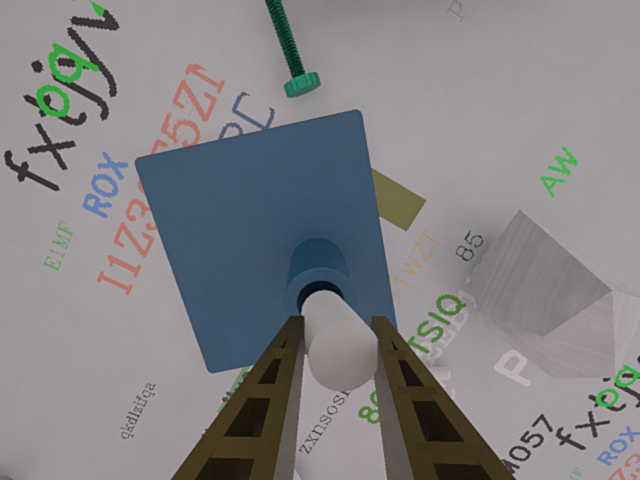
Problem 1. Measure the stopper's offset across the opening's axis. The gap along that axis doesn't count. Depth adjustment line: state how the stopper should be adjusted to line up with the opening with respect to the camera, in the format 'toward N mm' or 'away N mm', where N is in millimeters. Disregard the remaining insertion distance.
toward 0.7 mm
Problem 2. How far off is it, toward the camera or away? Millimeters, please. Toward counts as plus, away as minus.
-0.7 mm
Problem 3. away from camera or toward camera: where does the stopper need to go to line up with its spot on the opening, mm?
toward camera, 0.7 mm
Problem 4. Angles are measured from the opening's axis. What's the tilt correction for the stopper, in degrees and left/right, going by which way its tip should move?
7° right
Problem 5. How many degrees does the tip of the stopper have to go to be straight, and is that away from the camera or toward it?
9°, toward the camera
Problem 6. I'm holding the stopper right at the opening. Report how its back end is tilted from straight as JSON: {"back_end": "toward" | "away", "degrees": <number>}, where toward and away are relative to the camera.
{"back_end": "toward", "degrees": 9}
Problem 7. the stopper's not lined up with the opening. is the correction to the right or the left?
to the left
